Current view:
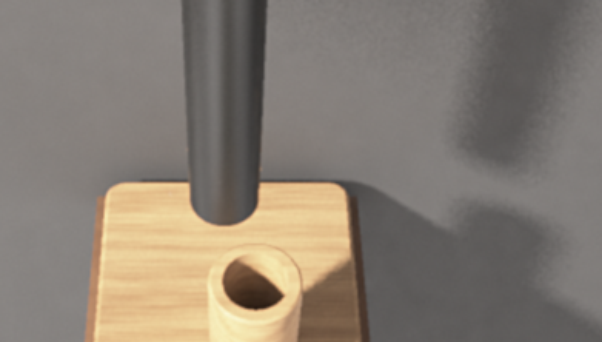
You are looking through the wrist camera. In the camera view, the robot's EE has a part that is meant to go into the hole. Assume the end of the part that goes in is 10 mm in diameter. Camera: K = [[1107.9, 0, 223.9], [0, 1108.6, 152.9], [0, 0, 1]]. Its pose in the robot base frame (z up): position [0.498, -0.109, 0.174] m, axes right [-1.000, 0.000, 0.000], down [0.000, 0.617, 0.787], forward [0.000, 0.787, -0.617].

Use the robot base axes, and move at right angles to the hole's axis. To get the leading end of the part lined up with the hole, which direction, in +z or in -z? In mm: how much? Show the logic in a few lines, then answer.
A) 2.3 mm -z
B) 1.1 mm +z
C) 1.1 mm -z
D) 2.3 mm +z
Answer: Move right ≈ 4.9 mm, along [-1.00, 0.00, 0.03]
Move away from the camera ≈ -2.2 mm, along [-0.03, 0.00, -1.00]
z: 4.9 × 0.03 + -2.2 × -1.0 = 2.3 mm
Answer: D

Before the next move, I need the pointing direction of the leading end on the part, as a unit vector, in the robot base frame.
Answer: [0.00, 1.00, 0.00]

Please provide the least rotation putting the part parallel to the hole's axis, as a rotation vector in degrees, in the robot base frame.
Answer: [0, 0, 0]

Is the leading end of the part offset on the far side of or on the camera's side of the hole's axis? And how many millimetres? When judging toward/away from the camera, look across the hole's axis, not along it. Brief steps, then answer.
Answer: Leading end at (224, 197), hole at (255, 281)
Gap along the axis ≈ 18.9 mm
Pushed straight in, it lands at (224, 268)
Its miss has a component of 12.1 px away from the camera
Scale that way ≈ 5.49 px/mm
Offset = 12.1 / 5.49 = 2.2 mm
Answer: 2.2 mm to the far side

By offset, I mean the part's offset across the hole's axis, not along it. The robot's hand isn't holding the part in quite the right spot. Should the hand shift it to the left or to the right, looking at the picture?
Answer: It should shift it to the right.

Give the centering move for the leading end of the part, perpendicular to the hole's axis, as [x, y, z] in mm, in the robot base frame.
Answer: [-4.8, 0.0, 2.3]

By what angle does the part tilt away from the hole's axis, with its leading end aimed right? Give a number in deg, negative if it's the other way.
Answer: 0

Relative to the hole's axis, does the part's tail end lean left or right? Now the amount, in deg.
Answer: 0°
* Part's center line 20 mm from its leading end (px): (224, 106)
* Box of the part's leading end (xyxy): [189, 170, 259, 226]
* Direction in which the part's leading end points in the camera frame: [0.00, 0.62, 0.79]
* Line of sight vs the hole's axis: 32°
